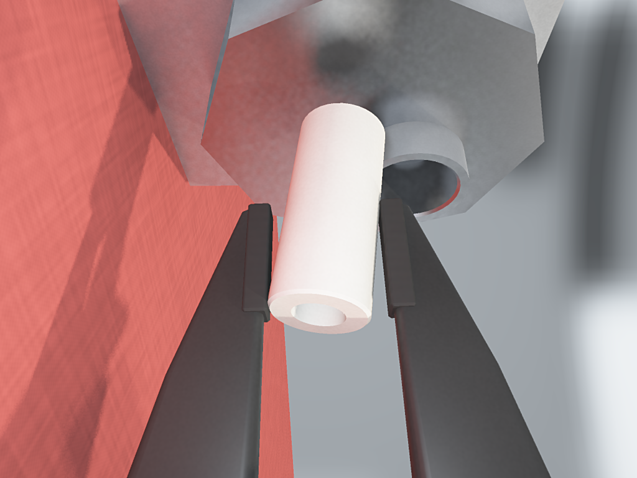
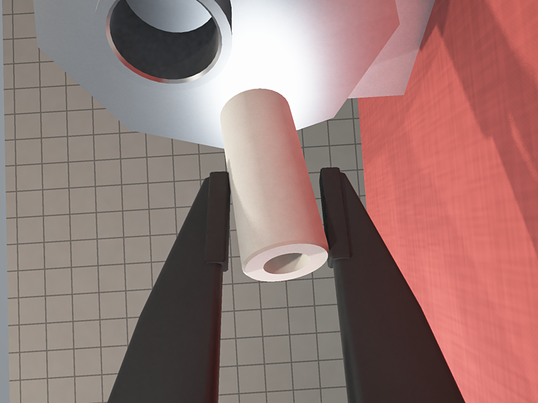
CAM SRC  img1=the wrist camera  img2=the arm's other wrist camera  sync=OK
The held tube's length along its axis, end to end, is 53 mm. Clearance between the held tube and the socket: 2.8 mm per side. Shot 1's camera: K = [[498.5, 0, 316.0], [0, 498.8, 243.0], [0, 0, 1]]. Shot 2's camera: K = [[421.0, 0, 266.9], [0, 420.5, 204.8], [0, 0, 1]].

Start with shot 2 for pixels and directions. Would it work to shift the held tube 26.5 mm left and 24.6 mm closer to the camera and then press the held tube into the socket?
No. Tilt the held tube's back end 6° left, pivoting on its tip. Then make that move, and guide it straight in.
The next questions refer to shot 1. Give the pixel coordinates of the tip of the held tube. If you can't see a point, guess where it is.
(342, 135)
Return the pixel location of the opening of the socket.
(411, 191)
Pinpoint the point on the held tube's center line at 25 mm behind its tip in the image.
(332, 210)
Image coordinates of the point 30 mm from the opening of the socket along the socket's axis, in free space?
(420, 273)
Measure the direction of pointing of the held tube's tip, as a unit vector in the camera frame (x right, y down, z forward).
[0.13, -0.85, 0.51]
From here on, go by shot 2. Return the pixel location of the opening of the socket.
(165, 40)
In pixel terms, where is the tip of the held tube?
(255, 115)
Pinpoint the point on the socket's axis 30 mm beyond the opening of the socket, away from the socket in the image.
(156, 122)
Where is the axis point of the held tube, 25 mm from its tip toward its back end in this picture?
(268, 177)
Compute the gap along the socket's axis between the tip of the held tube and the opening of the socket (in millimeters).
2.5
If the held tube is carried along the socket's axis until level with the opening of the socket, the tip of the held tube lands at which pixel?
(255, 110)
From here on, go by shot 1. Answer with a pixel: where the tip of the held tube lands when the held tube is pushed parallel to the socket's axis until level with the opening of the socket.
(342, 128)
